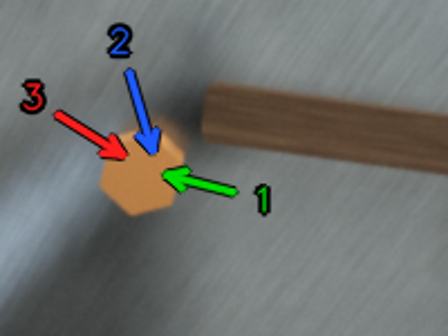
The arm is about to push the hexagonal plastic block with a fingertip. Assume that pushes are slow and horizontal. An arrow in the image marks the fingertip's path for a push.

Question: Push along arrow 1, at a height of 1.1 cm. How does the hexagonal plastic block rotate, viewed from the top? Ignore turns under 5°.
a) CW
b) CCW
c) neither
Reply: c
